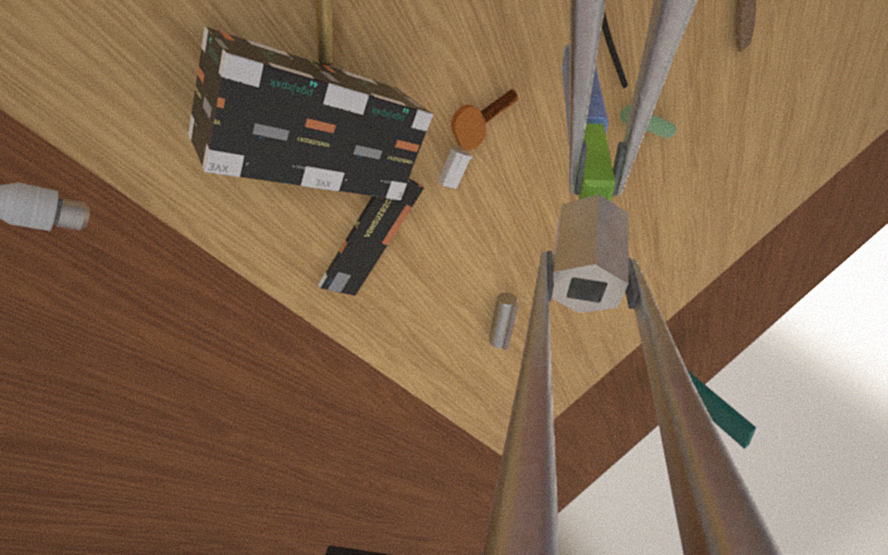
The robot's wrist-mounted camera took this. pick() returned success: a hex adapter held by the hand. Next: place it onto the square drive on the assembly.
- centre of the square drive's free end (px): (597,196)
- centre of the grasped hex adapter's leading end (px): (591,221)
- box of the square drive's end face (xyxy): [582, 184, 613, 207]
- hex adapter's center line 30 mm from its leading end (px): (587,276)
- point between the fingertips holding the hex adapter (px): (586,260)
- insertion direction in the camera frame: [0.14, -0.70, 0.70]
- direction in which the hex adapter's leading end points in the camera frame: [0.23, -0.77, 0.59]
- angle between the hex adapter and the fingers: 12°
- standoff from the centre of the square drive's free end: 5.2 mm
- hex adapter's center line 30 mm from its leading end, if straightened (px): (597,270)
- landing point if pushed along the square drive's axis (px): (590,213)
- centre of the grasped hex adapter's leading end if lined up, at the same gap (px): (598,203)

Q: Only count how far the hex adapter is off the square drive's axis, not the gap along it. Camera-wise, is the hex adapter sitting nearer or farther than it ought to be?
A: farther

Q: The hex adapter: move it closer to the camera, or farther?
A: Closer

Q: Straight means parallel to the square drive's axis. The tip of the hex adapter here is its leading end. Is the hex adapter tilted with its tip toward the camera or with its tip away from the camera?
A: It's tilted 5° with its tip toward the camera.

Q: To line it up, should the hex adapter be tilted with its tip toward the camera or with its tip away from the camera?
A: Tilt it 5° with its tip away from the camera.

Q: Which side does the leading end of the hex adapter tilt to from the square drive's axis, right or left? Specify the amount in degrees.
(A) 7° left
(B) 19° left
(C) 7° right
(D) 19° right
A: C

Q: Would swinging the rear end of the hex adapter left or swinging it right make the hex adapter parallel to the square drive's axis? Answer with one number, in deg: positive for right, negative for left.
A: 7
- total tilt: 9°
